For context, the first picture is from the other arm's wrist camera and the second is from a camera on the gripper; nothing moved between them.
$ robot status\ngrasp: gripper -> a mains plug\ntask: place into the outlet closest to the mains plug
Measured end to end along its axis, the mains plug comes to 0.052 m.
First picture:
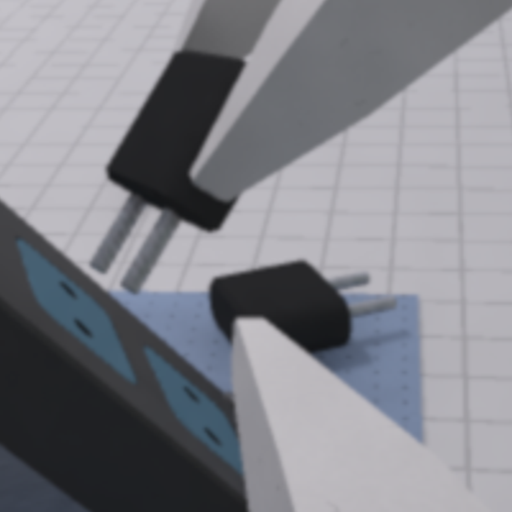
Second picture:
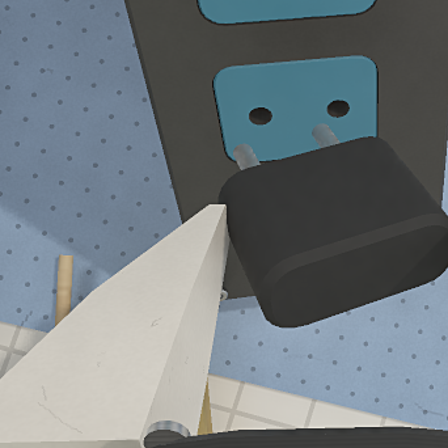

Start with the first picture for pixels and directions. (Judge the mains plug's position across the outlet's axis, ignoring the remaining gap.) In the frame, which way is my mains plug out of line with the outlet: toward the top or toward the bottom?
bottom
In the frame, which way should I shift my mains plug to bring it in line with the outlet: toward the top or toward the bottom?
top
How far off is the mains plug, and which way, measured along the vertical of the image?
1 mm toward the bottom
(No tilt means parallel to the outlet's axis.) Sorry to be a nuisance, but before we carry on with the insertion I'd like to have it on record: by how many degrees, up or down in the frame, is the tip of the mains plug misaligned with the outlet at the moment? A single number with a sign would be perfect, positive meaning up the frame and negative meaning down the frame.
-15°
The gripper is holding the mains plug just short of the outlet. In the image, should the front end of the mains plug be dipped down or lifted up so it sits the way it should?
up
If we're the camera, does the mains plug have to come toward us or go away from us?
away from us
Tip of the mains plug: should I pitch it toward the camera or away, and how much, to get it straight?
Away, 9°
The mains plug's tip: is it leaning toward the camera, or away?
toward
